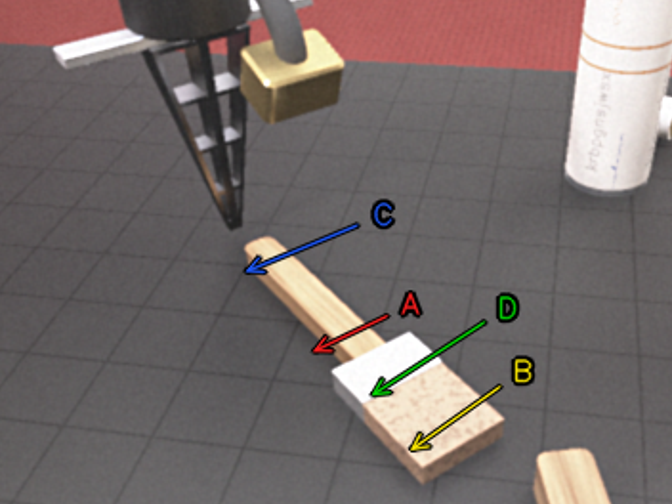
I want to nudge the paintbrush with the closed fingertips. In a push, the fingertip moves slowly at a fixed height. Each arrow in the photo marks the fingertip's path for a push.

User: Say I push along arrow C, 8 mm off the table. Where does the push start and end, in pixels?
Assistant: From (357, 225) to (247, 270)

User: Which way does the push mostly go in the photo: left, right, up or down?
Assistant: left

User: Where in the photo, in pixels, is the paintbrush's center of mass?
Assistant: (367, 356)

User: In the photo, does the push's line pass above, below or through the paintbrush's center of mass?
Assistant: Above it

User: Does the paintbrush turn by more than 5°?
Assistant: Yes.
